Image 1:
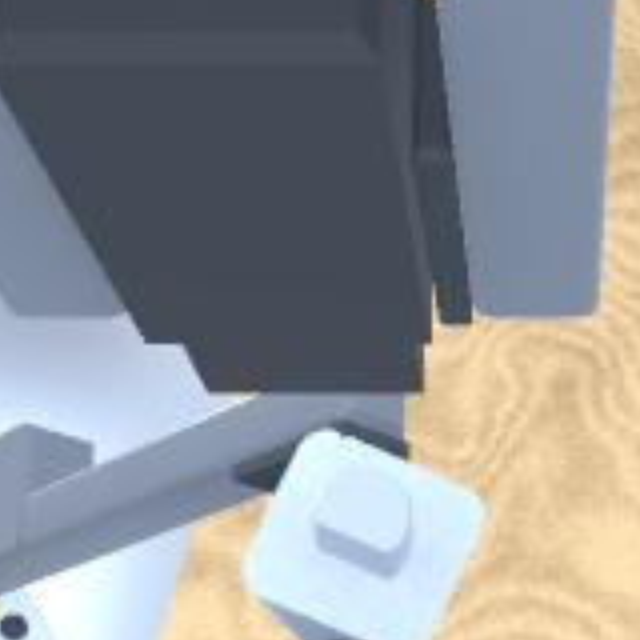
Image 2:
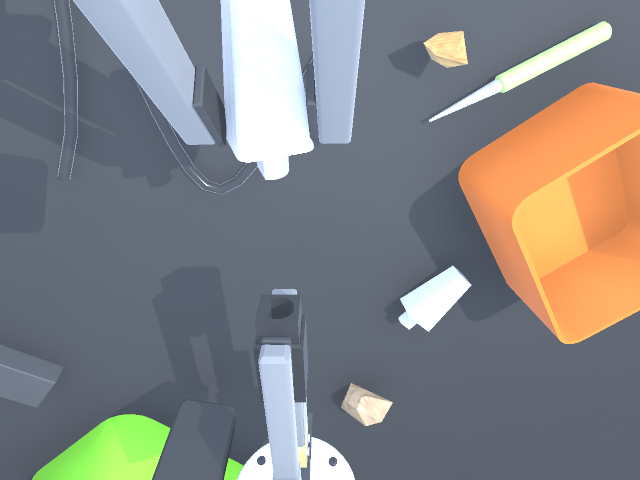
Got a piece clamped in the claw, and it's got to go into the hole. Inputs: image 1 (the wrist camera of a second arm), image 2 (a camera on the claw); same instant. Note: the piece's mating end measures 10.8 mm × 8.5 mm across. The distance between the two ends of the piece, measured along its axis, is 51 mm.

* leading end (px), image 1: (362, 513)
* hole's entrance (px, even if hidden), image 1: (319, 293)
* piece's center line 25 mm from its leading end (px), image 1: (367, 579)
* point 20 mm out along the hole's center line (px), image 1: (352, 400)
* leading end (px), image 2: (271, 172)
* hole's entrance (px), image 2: (278, 307)
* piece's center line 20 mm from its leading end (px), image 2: (264, 105)
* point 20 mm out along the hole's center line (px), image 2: (274, 264)
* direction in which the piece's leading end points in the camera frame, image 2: [0.02, 0.80, 0.59]
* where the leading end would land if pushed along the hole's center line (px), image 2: (283, 314)
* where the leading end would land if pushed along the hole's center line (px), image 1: (272, 267)
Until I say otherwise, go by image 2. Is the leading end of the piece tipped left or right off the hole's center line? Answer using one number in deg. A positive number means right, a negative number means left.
0.9
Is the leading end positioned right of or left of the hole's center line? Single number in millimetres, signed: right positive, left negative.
1.4
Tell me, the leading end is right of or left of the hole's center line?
right
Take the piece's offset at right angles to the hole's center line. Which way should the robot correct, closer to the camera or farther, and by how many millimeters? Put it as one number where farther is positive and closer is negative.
+3.8 mm
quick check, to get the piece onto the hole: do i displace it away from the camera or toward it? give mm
away from the camera, 3.8 mm
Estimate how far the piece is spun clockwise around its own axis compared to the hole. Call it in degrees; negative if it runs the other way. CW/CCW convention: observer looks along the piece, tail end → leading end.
-22.7
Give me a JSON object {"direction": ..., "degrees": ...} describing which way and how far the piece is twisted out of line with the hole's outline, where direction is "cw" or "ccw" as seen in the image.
{"direction": "ccw", "degrees": 22.7}
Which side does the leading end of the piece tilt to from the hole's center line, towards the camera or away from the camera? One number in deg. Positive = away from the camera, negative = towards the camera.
5.2
